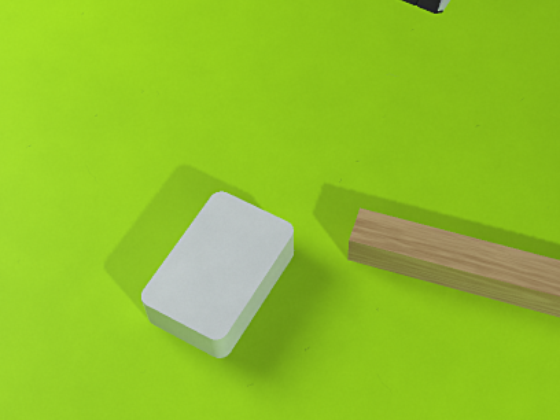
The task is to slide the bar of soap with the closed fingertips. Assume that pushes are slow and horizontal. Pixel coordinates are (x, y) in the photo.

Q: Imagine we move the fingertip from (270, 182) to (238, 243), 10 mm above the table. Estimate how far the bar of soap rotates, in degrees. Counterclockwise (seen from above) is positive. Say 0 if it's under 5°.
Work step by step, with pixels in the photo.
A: In the photo, it goes mostly down.
The center of mass is at (220, 272).
The push's line passes through the center of mass.
Pushing down, through the center of mass, slides it with almost no turn.
Answer: 0
